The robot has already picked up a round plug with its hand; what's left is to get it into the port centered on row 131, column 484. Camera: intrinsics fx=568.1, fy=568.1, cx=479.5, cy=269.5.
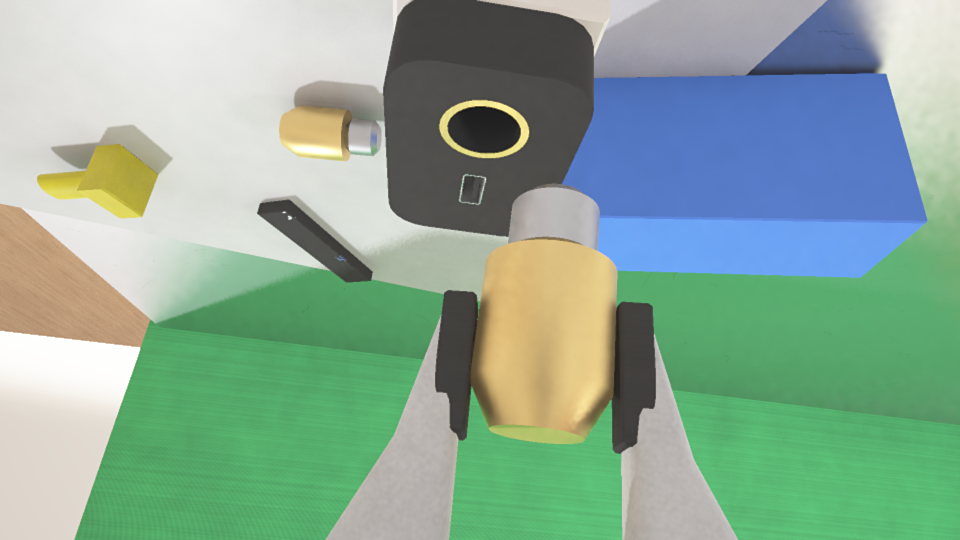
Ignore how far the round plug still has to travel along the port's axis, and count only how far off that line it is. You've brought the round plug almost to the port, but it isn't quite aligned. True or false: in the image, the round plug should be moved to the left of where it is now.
True

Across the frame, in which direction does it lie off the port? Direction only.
right

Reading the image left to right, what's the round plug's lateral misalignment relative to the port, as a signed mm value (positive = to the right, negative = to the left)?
+15.1 mm

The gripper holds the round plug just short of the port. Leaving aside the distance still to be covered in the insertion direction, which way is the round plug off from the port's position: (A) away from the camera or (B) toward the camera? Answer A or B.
B

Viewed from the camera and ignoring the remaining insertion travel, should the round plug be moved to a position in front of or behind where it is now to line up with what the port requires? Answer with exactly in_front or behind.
behind

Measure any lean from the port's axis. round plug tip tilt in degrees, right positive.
3
